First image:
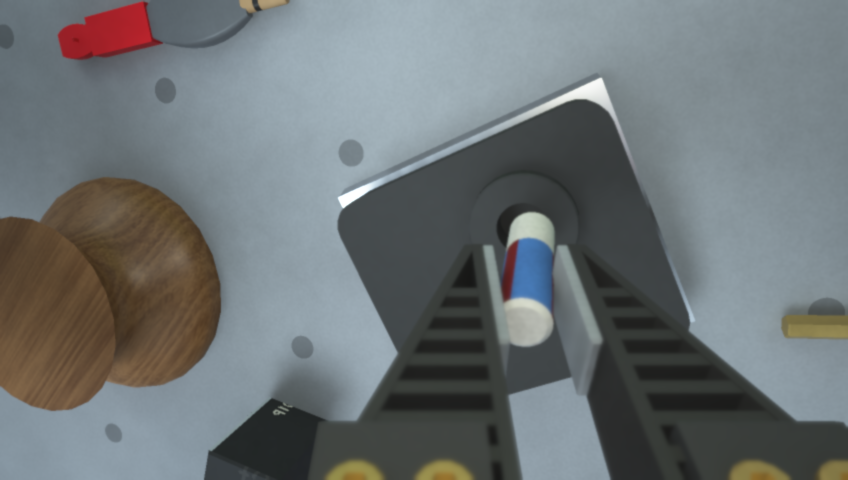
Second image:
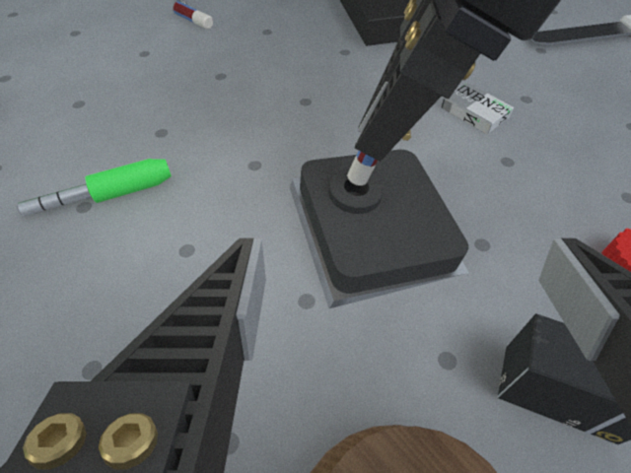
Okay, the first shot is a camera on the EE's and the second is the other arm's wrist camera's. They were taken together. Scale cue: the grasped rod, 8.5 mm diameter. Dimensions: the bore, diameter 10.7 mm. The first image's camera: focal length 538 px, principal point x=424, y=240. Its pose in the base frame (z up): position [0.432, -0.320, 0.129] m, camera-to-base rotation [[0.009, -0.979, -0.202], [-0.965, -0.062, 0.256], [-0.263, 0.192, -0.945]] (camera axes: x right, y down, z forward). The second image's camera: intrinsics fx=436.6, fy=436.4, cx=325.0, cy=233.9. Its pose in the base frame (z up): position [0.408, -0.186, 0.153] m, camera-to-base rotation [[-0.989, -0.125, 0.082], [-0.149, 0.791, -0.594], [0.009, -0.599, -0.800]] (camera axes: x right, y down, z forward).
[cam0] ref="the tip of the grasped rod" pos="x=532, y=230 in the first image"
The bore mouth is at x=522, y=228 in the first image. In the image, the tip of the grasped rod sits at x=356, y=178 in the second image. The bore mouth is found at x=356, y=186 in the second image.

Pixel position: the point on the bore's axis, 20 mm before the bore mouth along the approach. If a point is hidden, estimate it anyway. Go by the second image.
x=364, y=149

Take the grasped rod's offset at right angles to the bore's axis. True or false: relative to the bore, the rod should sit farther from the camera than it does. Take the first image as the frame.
True

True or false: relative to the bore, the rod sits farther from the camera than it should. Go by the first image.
False

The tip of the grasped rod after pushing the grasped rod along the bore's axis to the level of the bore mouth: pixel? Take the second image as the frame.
x=355, y=183

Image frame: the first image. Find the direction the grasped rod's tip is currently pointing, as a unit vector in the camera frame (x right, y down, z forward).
[0.22, -0.44, 0.87]

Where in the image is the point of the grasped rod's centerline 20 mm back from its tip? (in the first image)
x=527, y=282

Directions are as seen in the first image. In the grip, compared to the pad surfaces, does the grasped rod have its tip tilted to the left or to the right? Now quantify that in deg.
12.5° right

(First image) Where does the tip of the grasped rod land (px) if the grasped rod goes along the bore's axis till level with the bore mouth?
x=532, y=227

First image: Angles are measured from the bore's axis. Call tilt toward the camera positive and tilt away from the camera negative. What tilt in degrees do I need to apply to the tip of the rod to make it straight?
-10.1°

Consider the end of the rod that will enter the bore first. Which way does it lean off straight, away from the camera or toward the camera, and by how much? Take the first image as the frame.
Toward the camera, 10.1°

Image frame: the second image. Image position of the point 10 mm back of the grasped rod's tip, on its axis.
x=365, y=161

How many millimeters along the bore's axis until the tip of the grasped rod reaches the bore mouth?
2.6 mm

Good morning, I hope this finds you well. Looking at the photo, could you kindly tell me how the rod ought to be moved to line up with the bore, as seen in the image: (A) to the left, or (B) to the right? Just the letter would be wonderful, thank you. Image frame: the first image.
A

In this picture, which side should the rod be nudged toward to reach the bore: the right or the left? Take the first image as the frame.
It should be nudged toward the left.

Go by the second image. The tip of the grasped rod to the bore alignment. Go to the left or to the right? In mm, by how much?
0.6 mm right

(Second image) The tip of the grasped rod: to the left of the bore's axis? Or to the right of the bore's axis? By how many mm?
0.6 mm left
